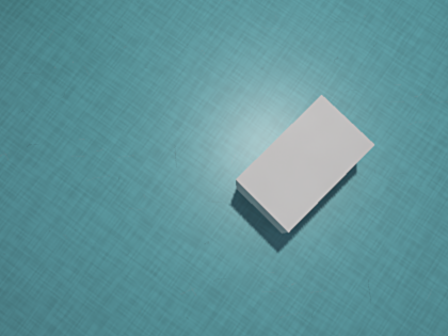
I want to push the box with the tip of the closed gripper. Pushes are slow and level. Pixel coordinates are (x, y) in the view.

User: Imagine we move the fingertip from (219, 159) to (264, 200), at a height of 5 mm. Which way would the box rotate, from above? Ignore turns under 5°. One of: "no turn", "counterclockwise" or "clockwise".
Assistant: counterclockwise
